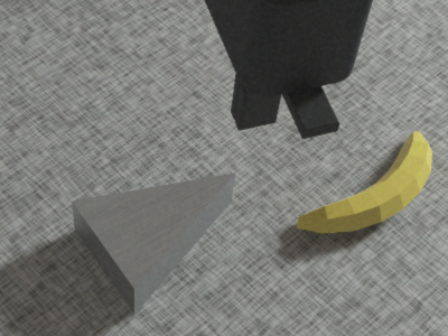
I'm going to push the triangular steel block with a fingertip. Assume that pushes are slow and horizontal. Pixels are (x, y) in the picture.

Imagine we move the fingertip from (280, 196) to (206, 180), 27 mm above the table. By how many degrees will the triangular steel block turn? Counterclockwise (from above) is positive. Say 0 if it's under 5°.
20
